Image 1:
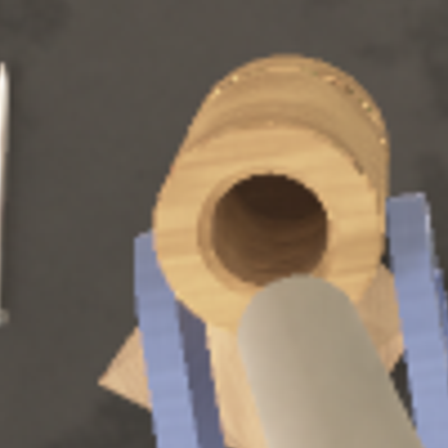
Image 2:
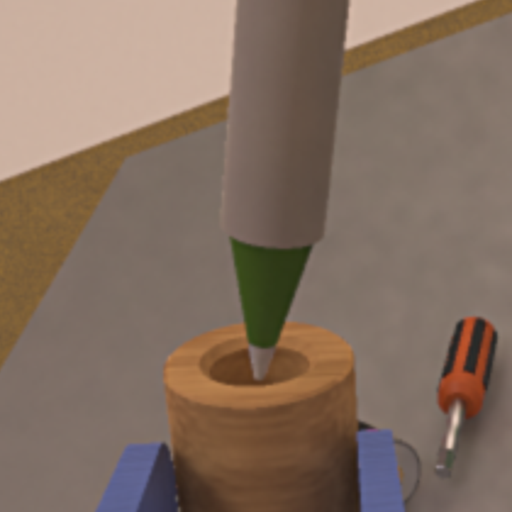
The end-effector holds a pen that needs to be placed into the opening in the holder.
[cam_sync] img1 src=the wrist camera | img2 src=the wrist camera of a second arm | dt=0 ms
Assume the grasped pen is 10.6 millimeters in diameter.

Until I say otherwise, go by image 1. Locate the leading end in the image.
(280, 284)
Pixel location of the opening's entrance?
(269, 233)
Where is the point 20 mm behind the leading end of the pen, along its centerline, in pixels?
(303, 343)
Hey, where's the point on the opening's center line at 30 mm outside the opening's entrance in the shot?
(245, 324)
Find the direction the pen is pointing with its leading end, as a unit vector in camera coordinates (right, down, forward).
[-0.29, -0.23, 0.93]
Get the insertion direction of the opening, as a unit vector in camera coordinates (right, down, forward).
[-0.14, -0.24, 0.96]
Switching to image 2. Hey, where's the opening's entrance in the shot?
(259, 359)
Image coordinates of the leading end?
(259, 377)
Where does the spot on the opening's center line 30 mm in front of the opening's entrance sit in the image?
(236, 94)
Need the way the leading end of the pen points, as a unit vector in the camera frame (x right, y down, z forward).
[-0.13, 0.91, 0.39]
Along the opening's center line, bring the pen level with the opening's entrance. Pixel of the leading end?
(259, 379)
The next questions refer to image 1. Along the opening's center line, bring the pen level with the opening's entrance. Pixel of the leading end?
(280, 283)
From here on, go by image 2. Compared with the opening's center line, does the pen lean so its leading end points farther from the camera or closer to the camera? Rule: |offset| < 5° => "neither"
neither
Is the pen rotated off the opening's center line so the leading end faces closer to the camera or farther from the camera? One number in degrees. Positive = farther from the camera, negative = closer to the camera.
1
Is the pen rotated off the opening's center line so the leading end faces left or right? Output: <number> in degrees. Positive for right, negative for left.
-9
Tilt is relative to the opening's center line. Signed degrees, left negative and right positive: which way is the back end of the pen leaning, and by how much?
+9°
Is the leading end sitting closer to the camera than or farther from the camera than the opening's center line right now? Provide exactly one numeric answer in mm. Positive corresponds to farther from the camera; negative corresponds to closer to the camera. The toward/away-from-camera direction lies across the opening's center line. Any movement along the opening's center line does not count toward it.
-5
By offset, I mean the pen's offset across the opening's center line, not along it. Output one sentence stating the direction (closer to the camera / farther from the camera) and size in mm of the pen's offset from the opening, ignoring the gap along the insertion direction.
The pen is 5 mm closer to the camera.
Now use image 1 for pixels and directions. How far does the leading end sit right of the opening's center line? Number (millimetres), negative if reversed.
2
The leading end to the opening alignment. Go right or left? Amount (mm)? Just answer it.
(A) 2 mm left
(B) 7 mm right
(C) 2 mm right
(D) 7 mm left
A
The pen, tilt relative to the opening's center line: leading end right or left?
Left
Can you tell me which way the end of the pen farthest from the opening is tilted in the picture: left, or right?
Right
